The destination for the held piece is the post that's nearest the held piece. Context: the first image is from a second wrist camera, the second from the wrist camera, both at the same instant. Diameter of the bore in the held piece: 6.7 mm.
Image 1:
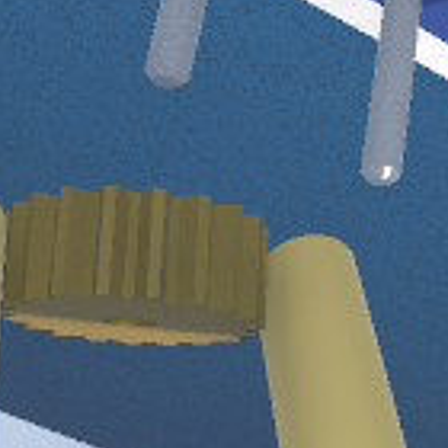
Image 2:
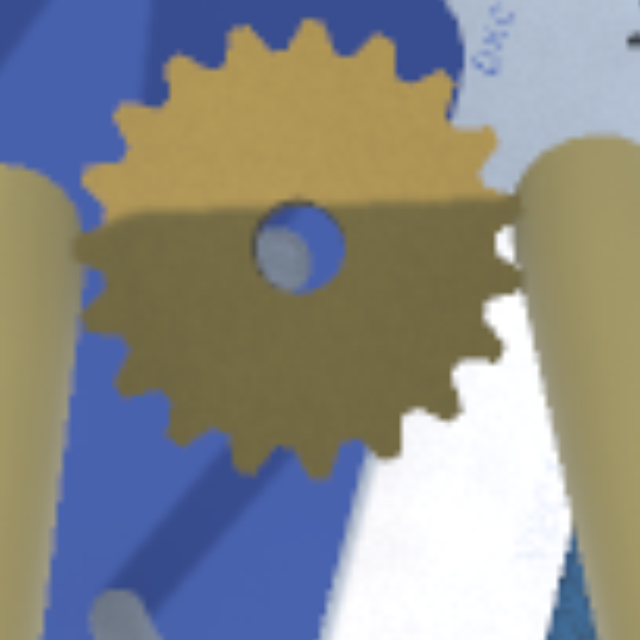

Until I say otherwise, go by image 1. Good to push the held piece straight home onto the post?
Not yet. Tilt the held piece's back end 9.1° left, pivoting on its leading end. Shift the held piece 0.8 mm left and 0.7 mm to the near side. Then guide it straight on.
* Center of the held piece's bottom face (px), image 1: [136, 226]
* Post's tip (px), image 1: [165, 81]
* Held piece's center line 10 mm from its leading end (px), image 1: [131, 304]
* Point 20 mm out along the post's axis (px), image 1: [130, 224]
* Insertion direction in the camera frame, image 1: [0.22, -0.87, 0.43]
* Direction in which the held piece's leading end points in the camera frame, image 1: [0.07, -0.91, 0.42]
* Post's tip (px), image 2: [278, 262]
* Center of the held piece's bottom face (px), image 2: [300, 249]
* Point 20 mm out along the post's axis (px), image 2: [312, 256]
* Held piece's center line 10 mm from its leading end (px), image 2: [298, 246]
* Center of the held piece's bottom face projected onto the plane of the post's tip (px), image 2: [268, 256]
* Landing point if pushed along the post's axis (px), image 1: [170, 85]
